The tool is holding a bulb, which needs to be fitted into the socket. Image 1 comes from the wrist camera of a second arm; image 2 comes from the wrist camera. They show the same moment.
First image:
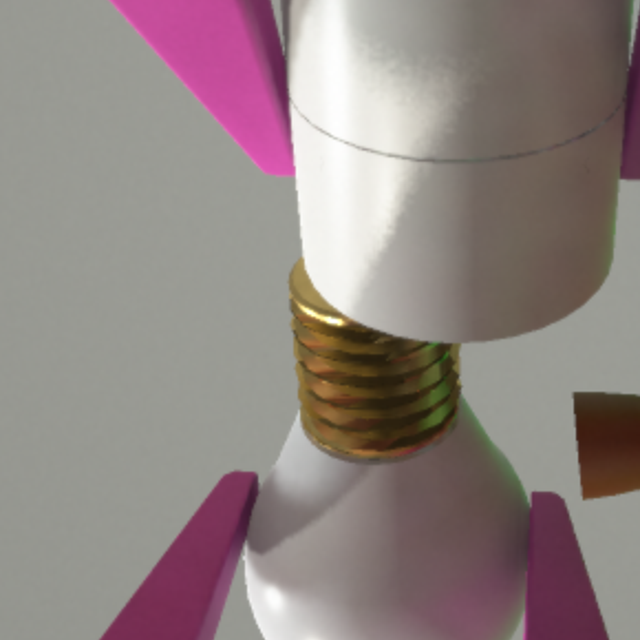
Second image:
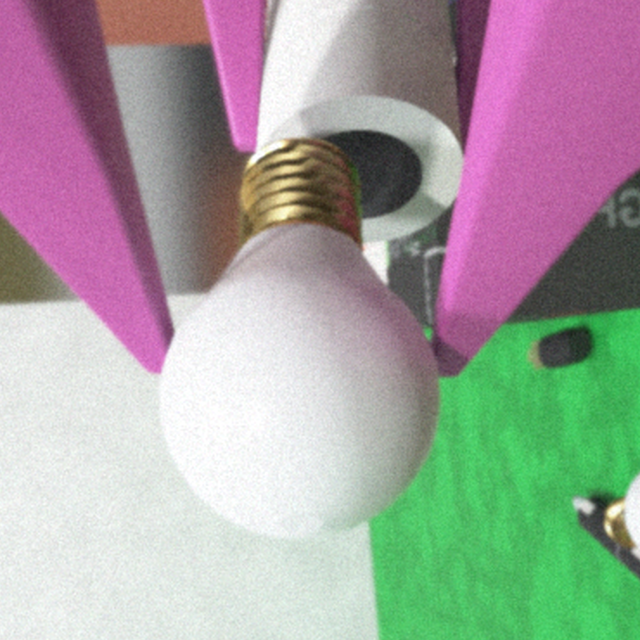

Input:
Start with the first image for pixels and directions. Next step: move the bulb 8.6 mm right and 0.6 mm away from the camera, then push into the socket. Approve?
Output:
No. Swing the bulb's back end 4° away from the camera, pivoting on its leading end. Then make that move, and slide it straight in.
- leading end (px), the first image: (372, 269)
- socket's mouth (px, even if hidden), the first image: (458, 240)
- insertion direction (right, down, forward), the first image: [0.01, -0.87, -0.49]
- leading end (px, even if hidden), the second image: (300, 180)
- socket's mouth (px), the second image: (359, 177)
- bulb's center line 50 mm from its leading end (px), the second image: (301, 498)
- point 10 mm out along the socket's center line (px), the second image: (359, 230)
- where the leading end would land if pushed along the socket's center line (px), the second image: (301, 167)
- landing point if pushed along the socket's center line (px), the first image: (370, 248)
